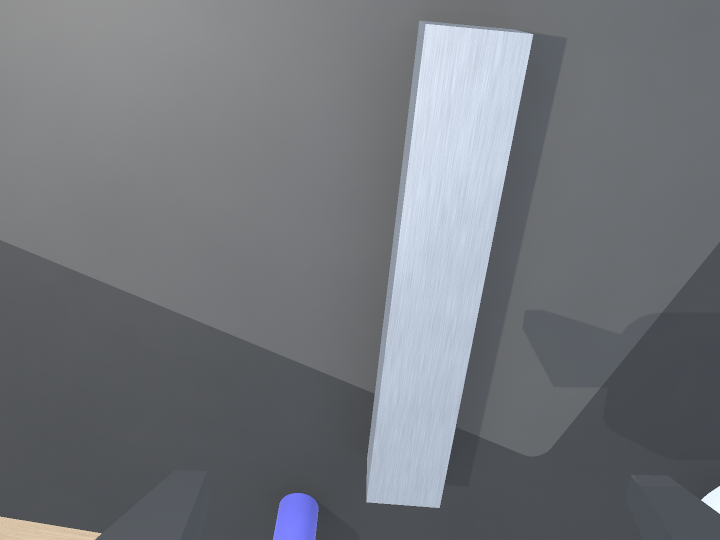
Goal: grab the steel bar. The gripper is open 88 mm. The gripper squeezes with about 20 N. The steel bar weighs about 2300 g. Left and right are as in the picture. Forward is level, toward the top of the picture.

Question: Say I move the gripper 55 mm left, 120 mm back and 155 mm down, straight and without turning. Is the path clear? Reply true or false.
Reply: false

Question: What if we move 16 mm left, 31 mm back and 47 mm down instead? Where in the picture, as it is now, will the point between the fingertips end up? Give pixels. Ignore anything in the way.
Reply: (350, 442)

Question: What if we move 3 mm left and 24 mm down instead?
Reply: (397, 411)

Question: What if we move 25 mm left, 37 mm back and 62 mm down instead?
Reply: (325, 424)
